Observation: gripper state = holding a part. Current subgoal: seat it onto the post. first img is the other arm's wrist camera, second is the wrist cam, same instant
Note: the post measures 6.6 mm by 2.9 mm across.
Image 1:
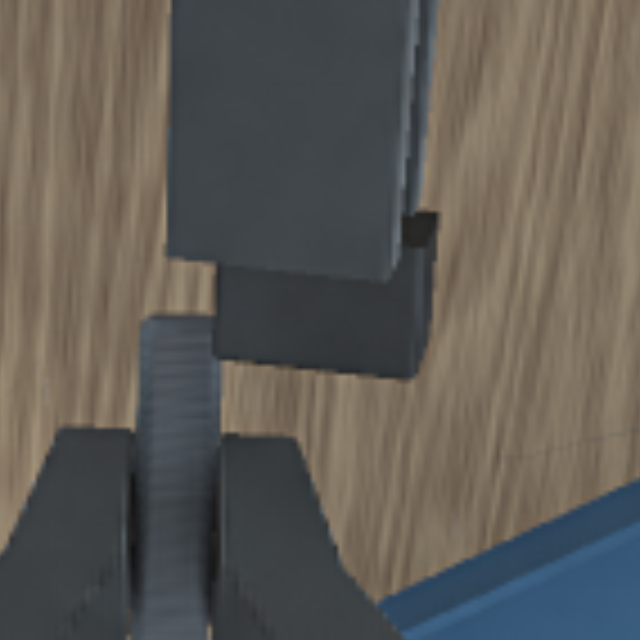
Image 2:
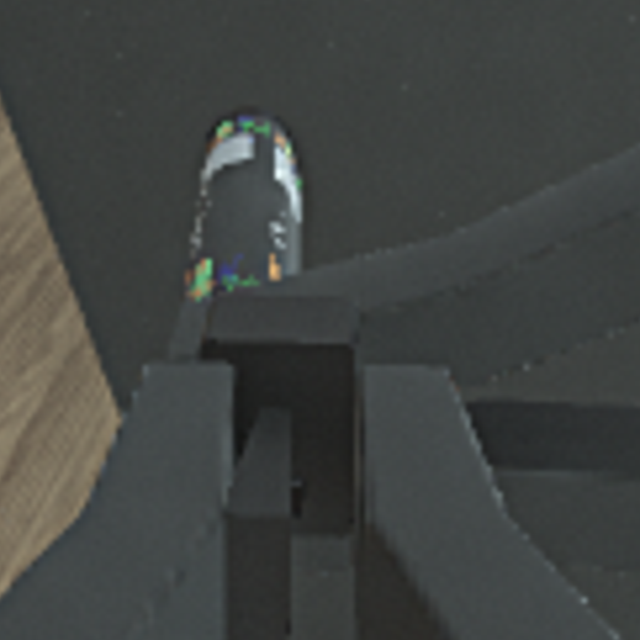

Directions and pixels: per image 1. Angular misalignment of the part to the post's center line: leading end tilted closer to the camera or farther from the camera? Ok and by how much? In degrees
Closer, 2.9 degrees
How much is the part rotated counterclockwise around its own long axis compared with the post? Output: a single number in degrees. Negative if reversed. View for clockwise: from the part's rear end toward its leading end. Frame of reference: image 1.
-15.3
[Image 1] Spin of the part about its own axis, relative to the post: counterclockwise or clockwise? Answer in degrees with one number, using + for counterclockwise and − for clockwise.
-15.3
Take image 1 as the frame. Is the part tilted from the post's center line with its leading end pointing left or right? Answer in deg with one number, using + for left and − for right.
-0.3
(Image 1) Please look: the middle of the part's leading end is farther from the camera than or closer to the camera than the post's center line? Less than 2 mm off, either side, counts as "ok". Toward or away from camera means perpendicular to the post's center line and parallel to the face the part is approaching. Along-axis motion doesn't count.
Closer
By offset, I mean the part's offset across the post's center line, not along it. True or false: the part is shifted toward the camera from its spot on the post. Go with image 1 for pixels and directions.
True
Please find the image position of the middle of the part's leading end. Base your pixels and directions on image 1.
(322, 348)
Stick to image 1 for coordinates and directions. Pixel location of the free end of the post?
(182, 316)
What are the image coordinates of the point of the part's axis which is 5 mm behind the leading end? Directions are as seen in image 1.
(326, 282)
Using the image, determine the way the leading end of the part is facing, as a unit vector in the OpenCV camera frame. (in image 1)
[-0.01, 0.96, 0.27]
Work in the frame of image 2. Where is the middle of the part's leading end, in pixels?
(284, 387)
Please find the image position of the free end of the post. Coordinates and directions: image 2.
(224, 525)
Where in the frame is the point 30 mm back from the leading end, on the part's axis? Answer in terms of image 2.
(255, 575)
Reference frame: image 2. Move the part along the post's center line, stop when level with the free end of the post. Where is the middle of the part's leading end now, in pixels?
(284, 384)
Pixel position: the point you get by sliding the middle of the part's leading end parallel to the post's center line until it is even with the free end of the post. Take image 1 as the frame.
(322, 354)
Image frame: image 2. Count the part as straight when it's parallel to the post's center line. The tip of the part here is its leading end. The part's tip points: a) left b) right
b
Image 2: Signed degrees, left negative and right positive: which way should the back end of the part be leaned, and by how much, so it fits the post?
+2.8°
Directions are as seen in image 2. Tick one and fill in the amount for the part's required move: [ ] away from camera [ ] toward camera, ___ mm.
Away from camera, 11.6 mm
